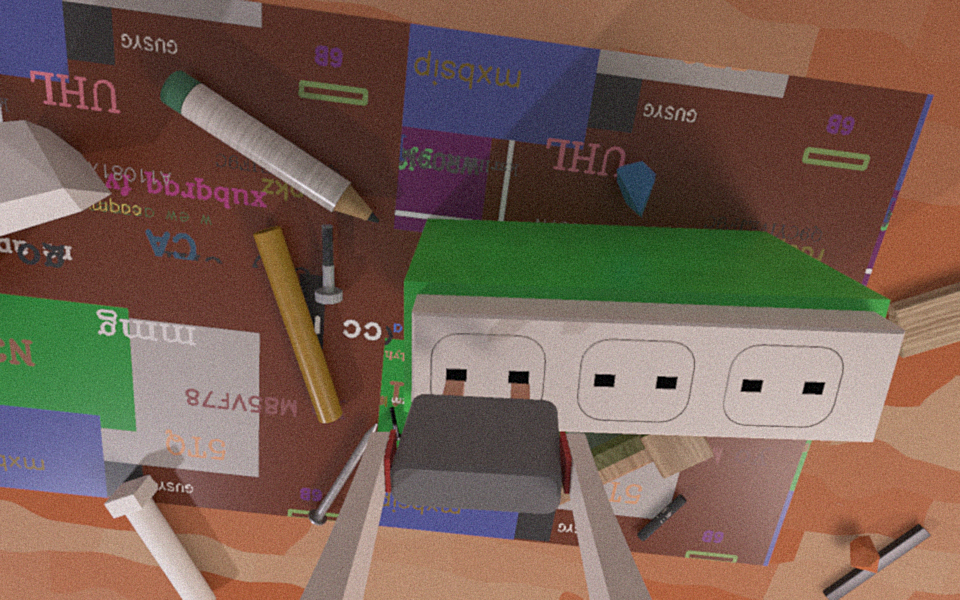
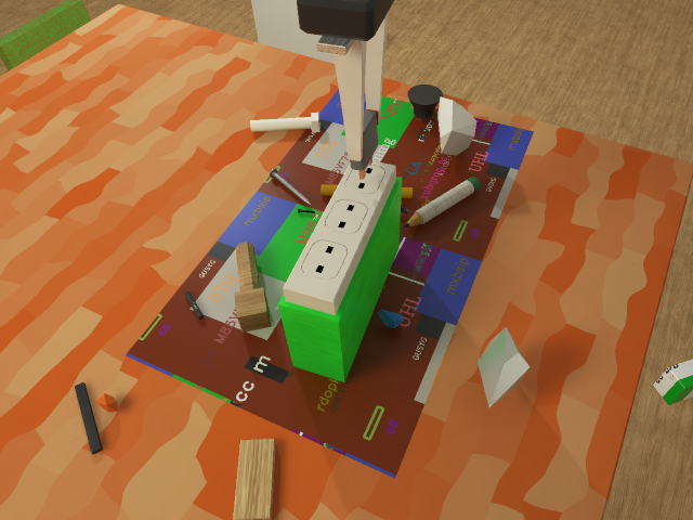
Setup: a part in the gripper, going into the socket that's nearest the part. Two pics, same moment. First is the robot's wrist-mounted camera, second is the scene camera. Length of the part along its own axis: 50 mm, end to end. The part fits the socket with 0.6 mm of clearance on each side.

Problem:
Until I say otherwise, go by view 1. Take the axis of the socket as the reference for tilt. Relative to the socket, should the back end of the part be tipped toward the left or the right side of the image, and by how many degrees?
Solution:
Toward the right side, 4.7 degrees

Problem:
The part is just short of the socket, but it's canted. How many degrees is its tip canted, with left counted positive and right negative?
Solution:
-4.7°

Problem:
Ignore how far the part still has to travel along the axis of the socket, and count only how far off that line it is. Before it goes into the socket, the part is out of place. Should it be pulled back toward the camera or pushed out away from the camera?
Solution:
Pushed out

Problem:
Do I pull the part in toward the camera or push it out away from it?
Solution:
Push it out away from the camera, 1.1 mm.

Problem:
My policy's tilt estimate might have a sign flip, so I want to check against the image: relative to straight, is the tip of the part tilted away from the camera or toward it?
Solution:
The tip is tilted toward the camera.

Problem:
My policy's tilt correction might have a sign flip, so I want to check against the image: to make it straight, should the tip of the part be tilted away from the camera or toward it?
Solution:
The tip should be tilted away from the camera.

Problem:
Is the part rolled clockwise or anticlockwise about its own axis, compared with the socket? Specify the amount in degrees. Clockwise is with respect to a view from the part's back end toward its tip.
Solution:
anticlockwise, 1.8 degrees

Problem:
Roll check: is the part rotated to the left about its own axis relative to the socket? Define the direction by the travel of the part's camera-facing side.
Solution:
yes
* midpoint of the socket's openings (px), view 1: (487, 376)
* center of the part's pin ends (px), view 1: (487, 386)
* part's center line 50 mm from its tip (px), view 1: (474, 490)
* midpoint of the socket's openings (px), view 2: (365, 178)
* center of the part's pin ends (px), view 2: (366, 170)
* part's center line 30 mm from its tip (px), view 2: (363, 143)
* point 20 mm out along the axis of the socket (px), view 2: (365, 161)
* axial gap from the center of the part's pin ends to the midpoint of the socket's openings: 9.8 mm
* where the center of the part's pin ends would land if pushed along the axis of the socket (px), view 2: (366, 178)
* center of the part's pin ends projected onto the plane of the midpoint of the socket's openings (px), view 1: (487, 373)
